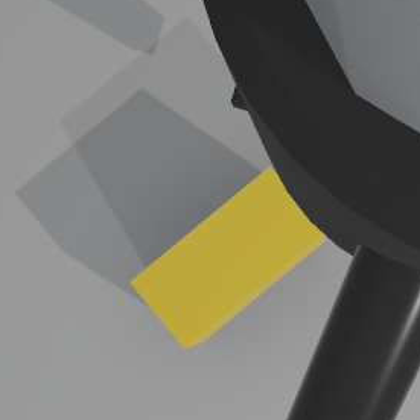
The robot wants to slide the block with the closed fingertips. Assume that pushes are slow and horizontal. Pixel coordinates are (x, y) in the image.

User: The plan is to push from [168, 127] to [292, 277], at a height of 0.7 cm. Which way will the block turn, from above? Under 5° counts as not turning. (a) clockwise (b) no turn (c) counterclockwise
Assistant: a
